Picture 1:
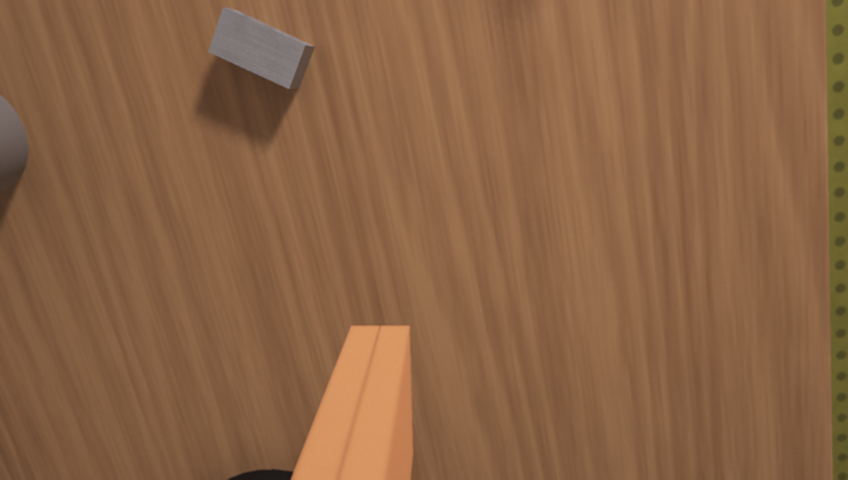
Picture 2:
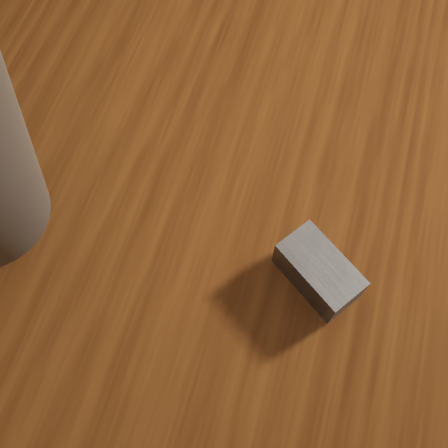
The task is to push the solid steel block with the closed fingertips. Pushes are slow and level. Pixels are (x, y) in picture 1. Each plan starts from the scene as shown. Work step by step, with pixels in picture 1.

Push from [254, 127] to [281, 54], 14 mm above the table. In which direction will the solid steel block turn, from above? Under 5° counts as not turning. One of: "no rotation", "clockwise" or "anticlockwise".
Center of mass: [263, 49]
Looking along the push, its line passes 10 mm right of the center of mass.
Pushing on the right turns it counterclockwise.
Answer: anticlockwise

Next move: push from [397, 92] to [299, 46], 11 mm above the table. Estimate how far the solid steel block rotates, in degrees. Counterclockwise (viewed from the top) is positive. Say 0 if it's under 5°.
Center of mass: [263, 49]
Looking along the push, its line passes 8 mm right of the center of mass.
Pushing on the right turns it counterclockwise.
Answer: 12
